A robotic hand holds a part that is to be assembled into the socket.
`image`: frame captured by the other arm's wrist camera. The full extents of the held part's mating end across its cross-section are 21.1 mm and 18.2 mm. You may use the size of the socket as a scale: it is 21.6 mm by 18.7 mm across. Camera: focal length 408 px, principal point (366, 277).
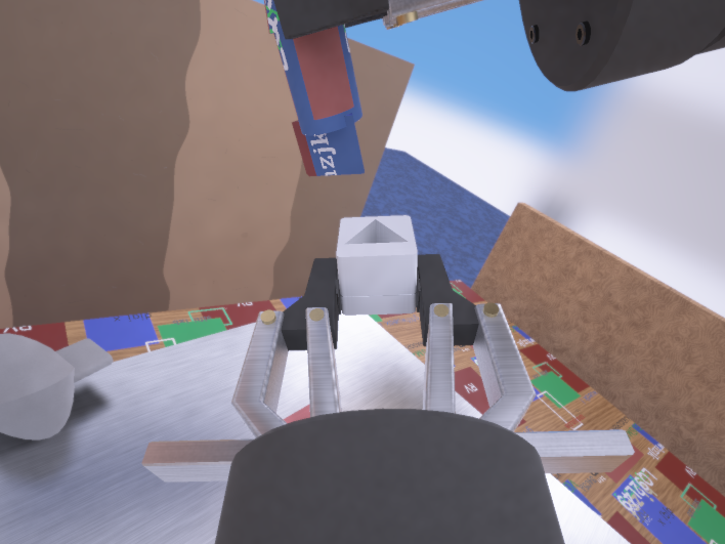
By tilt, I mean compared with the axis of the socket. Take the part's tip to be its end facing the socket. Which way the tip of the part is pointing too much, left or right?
It points too much to the right.

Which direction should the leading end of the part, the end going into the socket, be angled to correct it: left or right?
left

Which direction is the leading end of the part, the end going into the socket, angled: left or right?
right

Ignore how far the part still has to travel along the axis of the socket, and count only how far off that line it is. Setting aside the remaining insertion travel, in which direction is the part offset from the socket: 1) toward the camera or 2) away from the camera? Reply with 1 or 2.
2

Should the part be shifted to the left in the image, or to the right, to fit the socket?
It should be shifted to the right.

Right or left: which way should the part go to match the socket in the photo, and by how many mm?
Right, 10 mm

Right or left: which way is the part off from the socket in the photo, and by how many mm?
Left, 10 mm
